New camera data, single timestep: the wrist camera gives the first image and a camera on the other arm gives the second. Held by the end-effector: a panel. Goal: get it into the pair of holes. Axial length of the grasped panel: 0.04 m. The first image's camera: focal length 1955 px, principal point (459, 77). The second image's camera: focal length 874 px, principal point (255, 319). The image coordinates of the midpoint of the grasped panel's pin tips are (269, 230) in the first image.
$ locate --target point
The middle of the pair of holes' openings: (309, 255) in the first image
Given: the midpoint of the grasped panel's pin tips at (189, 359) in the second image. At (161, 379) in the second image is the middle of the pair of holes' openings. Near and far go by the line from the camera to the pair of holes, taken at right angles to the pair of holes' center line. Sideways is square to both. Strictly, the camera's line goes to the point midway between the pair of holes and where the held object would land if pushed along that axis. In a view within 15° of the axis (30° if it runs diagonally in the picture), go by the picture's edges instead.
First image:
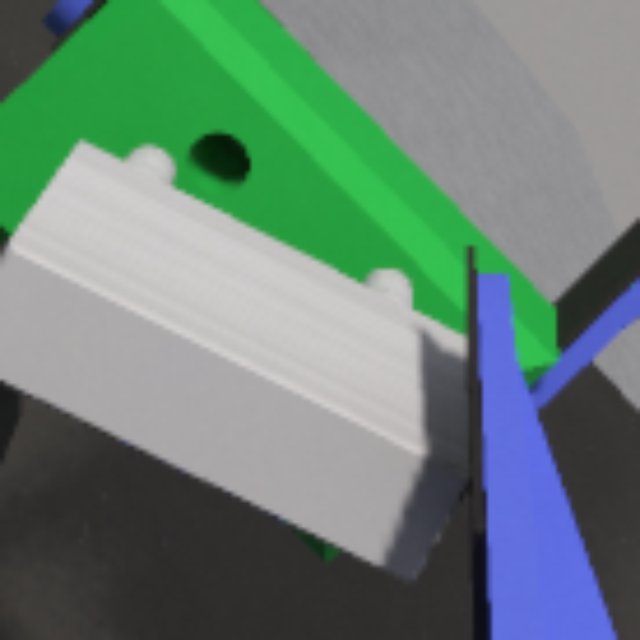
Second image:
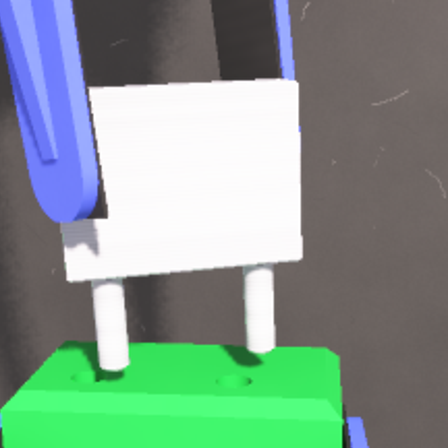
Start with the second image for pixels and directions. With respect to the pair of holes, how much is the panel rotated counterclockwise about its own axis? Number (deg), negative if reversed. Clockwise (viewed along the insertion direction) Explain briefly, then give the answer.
Across its tip, its midline runs from (100, 369) to (274, 348)
Matched to the pair of holes, that would run from (102, 359) to (277, 358)
So it's rolled about 18° counterclockwise
Answer: 18

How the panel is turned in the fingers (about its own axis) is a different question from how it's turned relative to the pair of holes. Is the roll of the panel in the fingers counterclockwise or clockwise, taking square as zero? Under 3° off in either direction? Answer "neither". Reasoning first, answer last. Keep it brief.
Across its tip, its midline runs from (100, 369) to (274, 348)
Square in the fingers, that would run from (116, 383) to (253, 337)
So it's rolled about 29° clockwise
Answer: clockwise

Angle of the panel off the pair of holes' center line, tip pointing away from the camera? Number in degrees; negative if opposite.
1

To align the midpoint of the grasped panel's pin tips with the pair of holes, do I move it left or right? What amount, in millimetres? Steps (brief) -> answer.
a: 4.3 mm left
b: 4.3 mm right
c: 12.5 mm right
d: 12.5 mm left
Tip at (189, 359), pair of holes at (161, 379)
Gap along the axis ≈ 3.4 mm
Pushed straight in, it lands at (189, 380)
Its miss has a component of 28.4 px right
Scale that way ≈ 6.6 px/mm
Offset = 28.4 / 6.6 = 4.3 mm
Answer: a

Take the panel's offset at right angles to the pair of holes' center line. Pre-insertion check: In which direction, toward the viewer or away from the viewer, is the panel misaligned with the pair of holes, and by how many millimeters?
Toward the viewer, 0.8 mm

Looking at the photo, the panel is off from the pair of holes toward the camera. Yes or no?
Yes

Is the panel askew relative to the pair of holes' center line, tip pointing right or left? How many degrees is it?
right, 2°

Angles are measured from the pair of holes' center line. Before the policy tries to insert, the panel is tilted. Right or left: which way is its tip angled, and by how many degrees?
Right, 2 degrees
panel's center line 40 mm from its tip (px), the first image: (214, 418)
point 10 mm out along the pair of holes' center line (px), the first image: (295, 293)
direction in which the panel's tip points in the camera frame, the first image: [-0.01, -0.22, 0.97]
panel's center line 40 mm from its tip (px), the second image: (171, 86)
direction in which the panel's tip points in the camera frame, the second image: [0.04, 0.95, 0.31]
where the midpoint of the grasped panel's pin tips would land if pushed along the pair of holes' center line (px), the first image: (274, 219)
